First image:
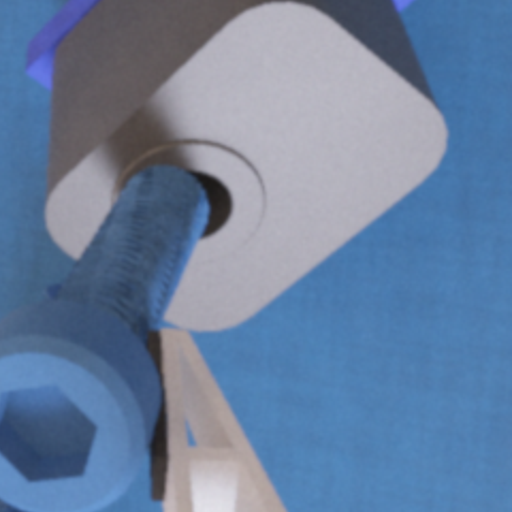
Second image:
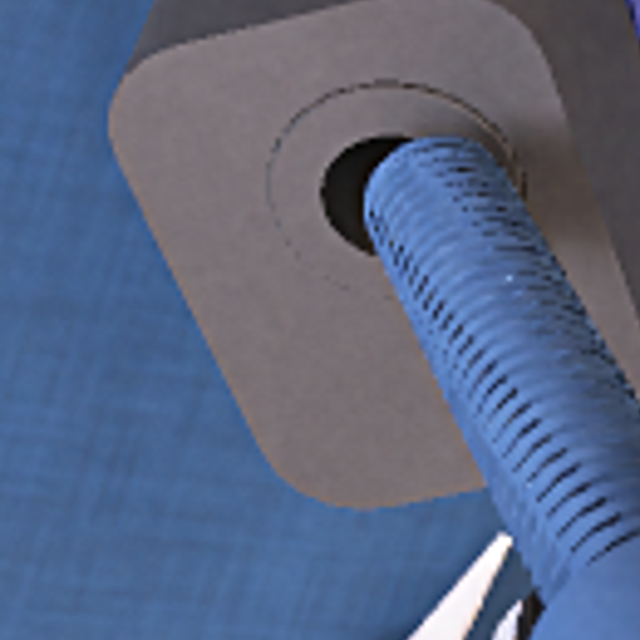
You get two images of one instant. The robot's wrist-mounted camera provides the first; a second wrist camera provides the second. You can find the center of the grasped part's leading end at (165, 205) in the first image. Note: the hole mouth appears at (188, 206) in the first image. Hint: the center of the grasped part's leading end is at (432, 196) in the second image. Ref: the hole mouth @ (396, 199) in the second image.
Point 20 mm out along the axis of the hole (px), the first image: (195, 276)
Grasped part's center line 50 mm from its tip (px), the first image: (104, 318)
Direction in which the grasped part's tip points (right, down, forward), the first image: [0.28, -0.29, 0.92]
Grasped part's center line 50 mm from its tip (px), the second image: (581, 476)
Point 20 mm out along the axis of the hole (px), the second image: (373, 310)
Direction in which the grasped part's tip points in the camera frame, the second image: [-0.32, -0.50, 0.81]
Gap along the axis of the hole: 2.8 mm
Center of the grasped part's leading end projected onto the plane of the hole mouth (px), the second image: (435, 181)
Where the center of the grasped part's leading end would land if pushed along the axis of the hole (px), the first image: (164, 195)

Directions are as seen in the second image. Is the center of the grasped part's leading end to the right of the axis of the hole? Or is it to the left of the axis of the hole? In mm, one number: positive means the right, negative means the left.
3.8

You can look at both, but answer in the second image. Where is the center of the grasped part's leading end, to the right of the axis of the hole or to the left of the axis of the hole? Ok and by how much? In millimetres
Right, 3.8 mm

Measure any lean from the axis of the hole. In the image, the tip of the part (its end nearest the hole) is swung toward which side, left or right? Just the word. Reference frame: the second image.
left

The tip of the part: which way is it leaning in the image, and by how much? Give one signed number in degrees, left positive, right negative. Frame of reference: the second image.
20.1°

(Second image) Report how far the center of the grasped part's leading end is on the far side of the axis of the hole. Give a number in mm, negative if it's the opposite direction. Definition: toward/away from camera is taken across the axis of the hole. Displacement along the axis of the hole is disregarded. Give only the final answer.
-3.3

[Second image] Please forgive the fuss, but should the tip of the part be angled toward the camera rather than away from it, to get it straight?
Yes

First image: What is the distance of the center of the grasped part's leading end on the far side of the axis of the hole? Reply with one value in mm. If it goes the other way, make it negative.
-2.9

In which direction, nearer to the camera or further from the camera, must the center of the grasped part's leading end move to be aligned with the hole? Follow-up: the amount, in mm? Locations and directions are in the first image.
Further, 2.9 mm

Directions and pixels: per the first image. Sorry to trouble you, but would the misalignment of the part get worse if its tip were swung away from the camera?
Yes

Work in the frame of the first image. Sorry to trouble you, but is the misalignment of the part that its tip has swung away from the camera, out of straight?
Yes

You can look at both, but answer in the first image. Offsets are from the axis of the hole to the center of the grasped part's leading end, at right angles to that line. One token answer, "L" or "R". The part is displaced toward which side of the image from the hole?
L

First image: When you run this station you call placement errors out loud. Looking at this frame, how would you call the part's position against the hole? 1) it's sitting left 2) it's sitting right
1
